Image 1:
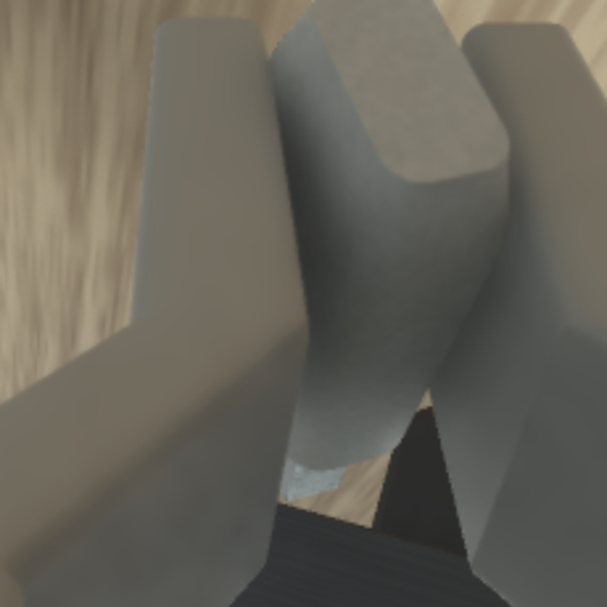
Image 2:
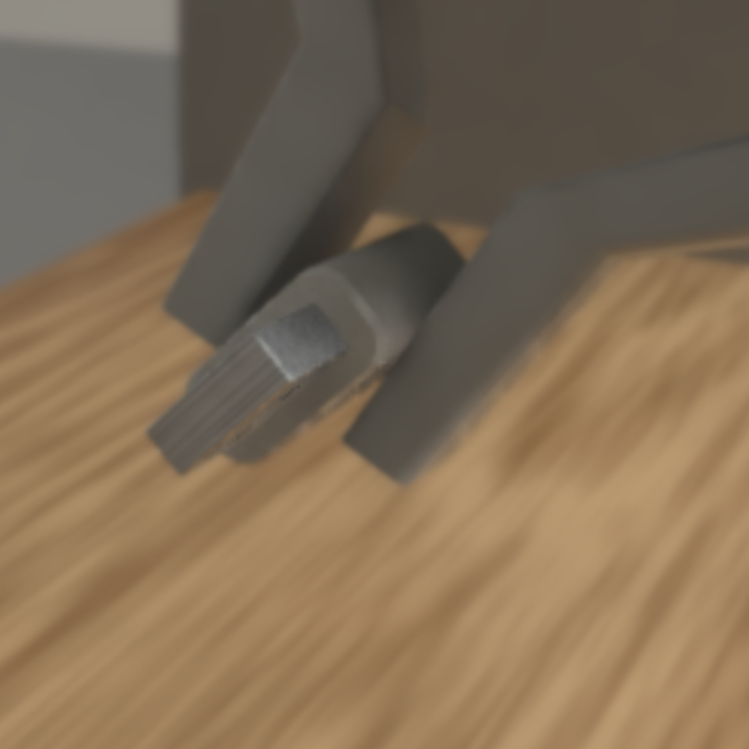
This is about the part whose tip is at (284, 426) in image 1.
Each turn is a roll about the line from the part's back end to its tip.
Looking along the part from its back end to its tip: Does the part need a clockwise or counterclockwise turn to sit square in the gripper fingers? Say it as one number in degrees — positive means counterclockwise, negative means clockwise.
-16

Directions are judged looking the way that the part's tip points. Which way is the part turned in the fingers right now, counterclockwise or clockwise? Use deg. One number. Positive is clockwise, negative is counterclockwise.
-16

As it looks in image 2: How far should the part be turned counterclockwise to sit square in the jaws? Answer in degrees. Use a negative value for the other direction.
16
